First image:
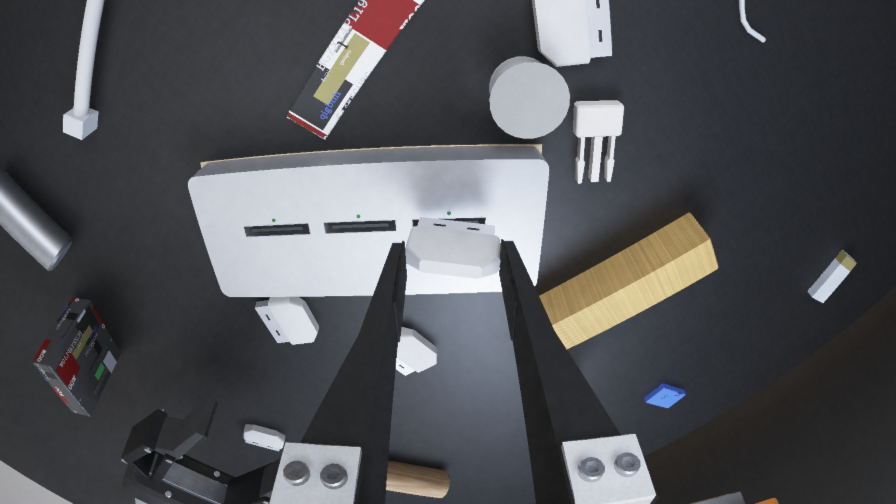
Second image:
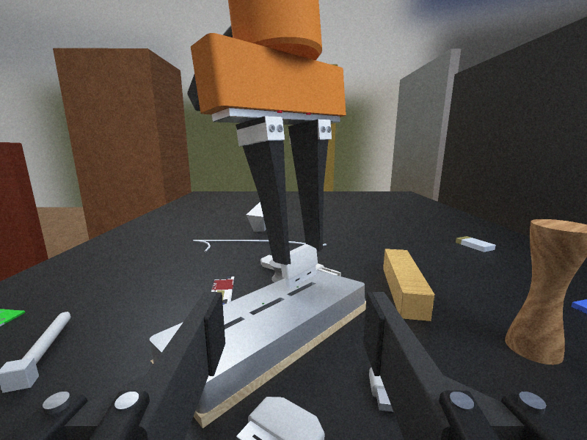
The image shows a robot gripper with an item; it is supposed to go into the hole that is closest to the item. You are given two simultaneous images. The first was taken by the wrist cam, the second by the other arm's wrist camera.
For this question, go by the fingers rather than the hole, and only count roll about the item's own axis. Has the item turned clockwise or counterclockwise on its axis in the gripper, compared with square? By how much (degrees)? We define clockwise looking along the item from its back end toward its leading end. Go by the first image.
clockwise, 5°

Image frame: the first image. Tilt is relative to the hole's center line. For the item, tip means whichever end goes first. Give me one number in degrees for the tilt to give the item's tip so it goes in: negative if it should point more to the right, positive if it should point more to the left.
+8°

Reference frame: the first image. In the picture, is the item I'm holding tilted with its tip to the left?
No

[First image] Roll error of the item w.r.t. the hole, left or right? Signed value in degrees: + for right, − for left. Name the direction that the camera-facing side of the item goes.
5

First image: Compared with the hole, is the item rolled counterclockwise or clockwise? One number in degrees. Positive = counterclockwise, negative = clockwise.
-5

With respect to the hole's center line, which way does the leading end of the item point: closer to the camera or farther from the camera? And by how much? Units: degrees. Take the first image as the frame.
closer, 2°

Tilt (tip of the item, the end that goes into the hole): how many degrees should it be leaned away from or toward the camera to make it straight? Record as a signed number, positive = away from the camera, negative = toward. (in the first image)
2°

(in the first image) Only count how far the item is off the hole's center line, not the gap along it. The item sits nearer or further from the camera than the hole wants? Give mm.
Nearer, 2.3 mm.

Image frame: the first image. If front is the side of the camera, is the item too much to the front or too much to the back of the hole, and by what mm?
Too much to the front, 2.3 mm.
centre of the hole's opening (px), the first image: (449, 223)
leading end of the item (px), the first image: (456, 225)
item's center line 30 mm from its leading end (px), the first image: (451, 265)
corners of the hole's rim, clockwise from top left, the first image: (412, 219), (485, 217), (485, 228), (412, 230)
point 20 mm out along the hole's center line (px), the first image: (450, 246)
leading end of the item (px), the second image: (302, 280)
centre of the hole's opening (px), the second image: (302, 288)
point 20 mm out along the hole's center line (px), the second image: (300, 268)
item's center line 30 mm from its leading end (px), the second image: (298, 252)
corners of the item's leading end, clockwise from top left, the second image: (286, 287), (312, 272), (316, 274), (290, 289)
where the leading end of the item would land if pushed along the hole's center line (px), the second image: (302, 286)
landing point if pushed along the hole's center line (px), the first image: (456, 218)

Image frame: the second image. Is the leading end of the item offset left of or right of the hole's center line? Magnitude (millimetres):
right, 0.5 mm
